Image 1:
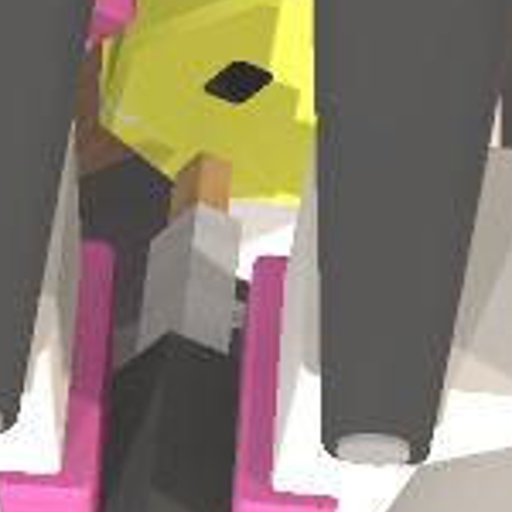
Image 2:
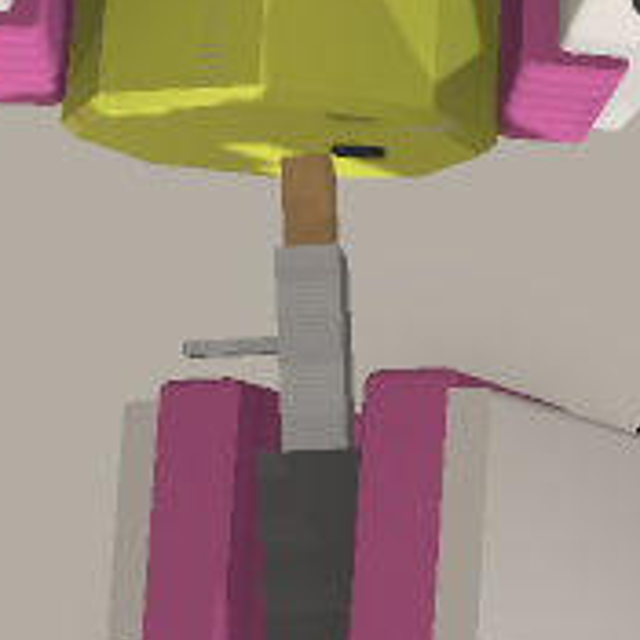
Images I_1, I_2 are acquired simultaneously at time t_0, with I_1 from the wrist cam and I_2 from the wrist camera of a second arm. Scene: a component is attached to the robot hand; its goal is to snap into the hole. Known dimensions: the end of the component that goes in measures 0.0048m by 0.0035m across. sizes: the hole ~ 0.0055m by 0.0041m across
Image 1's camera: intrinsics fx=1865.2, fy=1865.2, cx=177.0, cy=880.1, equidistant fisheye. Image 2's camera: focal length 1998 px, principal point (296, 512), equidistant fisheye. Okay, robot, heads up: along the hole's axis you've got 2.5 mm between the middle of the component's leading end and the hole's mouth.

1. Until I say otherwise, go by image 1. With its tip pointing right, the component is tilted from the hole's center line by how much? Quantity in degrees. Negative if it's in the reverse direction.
5
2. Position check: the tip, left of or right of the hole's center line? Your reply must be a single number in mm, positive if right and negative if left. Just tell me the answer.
-3
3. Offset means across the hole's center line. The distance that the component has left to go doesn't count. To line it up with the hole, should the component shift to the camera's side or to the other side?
the camera's side
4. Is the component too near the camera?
No
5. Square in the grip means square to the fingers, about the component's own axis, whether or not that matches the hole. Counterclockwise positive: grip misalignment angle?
-29°
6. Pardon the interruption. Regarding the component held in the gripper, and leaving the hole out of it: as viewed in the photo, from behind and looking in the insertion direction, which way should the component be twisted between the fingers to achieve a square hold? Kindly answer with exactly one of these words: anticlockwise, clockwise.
anticlockwise
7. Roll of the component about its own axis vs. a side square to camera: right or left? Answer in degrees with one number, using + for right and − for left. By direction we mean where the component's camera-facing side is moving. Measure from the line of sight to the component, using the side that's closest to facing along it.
28
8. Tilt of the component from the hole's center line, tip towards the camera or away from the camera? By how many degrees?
away, 3 degrees
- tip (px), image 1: (204, 169)
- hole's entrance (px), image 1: (238, 82)
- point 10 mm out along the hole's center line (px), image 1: (237, 183)
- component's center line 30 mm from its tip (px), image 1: (165, 477)
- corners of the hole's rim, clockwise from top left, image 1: (197, 89), (236, 57), (278, 75), (239, 106)
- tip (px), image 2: (307, 160)
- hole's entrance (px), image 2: (358, 151)
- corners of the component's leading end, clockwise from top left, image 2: (279, 155), (329, 152), (335, 164), (287, 167)
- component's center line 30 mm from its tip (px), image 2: (325, 590)
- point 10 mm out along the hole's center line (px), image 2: (350, 284)
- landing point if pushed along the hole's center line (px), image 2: (310, 125)
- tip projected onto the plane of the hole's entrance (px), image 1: (204, 145)
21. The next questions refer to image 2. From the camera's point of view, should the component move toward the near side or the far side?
Toward the far side.
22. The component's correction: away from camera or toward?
Away from the camera.
